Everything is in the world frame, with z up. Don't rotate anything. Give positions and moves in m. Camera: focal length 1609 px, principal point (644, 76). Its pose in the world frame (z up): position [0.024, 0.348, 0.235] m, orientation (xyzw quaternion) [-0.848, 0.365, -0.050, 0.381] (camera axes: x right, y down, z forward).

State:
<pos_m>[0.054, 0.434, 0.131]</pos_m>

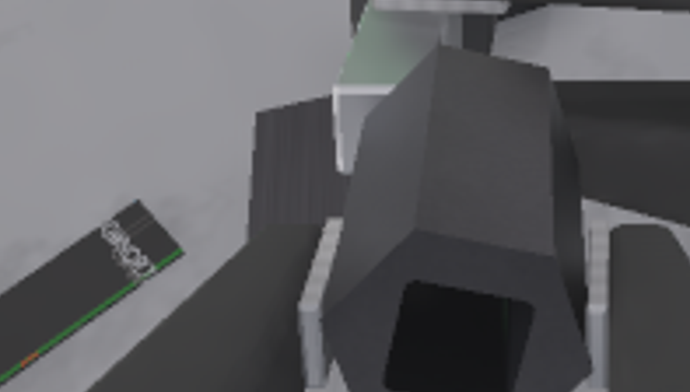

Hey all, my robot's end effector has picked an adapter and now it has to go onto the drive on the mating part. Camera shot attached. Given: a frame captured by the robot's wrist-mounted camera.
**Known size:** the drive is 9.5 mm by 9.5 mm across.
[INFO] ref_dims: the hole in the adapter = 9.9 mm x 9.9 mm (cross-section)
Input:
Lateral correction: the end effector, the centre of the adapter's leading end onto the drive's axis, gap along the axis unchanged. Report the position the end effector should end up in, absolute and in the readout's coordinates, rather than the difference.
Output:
[0.048, 0.440, 0.133]
